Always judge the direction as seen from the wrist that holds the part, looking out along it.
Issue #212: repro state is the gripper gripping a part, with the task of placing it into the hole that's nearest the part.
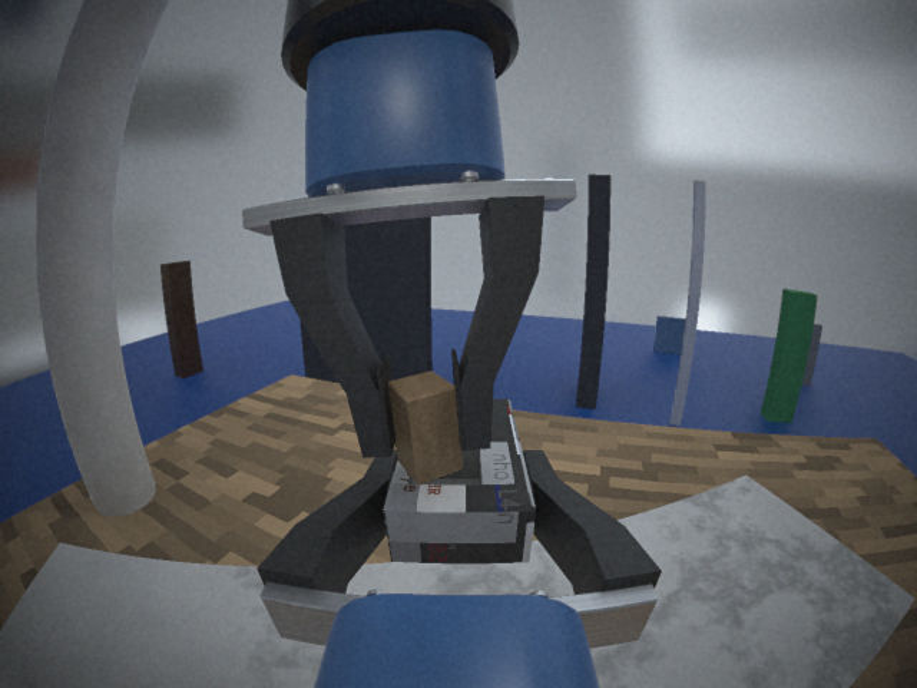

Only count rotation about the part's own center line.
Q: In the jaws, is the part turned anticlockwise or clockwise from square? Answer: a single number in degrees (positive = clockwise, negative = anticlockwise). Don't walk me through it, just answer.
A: -27
